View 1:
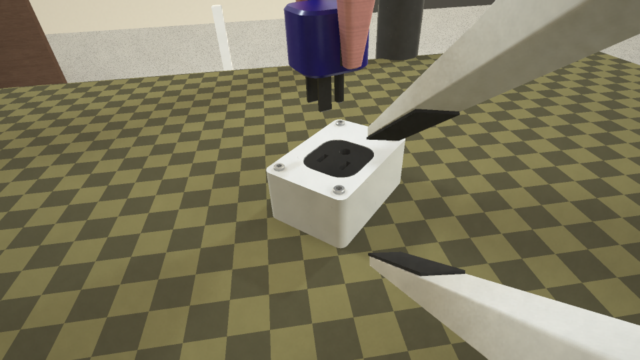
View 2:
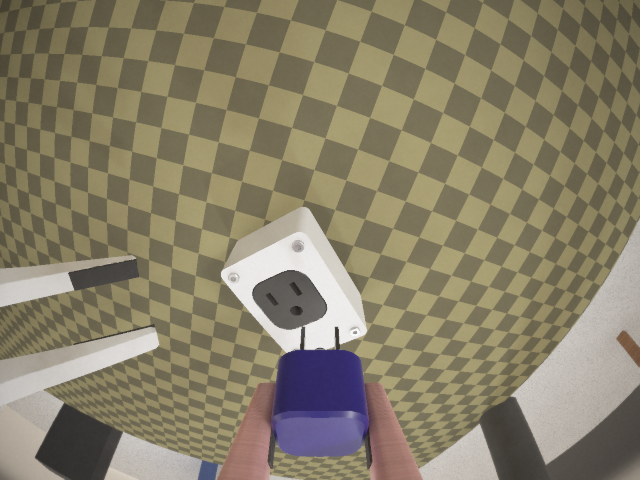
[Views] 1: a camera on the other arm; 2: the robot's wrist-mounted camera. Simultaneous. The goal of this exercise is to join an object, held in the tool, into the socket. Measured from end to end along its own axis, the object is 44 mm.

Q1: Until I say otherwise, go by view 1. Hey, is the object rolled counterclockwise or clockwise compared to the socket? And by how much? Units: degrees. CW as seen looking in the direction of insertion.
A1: Clockwise, 29°
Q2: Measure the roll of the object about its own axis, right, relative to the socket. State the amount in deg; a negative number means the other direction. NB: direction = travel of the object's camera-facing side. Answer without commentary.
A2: -29
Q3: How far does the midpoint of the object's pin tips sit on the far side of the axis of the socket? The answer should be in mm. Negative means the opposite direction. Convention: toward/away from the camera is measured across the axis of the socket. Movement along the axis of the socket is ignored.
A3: +13.1
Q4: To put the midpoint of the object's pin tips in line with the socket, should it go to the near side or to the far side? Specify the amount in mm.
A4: Near side, 13.1 mm
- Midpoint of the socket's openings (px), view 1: (338, 157)
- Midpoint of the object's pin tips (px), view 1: (328, 103)
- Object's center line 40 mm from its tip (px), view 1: (326, 13)
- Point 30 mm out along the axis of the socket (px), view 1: (338, 98)
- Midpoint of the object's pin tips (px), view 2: (320, 340)
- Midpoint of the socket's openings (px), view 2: (289, 302)
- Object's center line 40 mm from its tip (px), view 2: (320, 429)
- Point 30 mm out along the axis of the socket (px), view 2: (283, 351)
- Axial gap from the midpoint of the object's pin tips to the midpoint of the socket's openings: 22.2 mm
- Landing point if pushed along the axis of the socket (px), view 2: (320, 305)
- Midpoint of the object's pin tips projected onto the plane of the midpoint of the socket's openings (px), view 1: (329, 143)
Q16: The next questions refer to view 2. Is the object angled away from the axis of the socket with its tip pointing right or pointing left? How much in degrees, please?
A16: 0°
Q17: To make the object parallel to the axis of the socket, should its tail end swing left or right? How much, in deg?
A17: 0°
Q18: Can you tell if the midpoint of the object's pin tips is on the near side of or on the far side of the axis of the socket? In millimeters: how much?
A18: Far side, 0.9 mm
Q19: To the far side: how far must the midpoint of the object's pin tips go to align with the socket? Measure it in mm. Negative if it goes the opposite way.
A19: -0.9
